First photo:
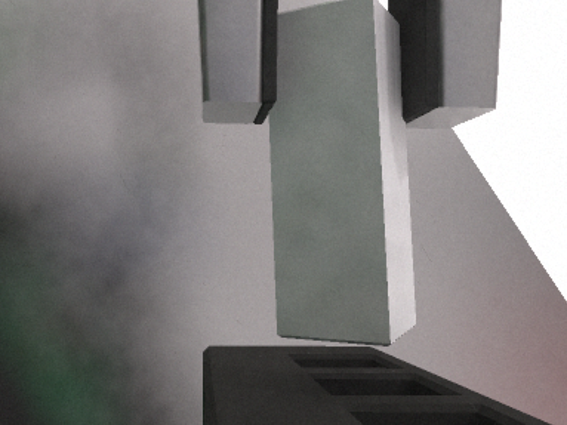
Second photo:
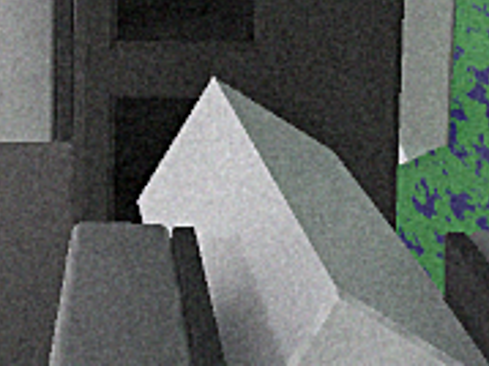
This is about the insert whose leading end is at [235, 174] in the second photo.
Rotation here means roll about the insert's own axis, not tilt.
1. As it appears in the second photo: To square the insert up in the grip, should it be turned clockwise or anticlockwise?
Anticlockwise
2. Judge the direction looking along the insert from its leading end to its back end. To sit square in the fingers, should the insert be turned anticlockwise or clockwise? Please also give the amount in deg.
Clockwise, 31 degrees
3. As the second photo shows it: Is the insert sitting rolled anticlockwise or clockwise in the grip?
Clockwise
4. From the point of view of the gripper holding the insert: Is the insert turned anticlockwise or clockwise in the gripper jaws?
Clockwise
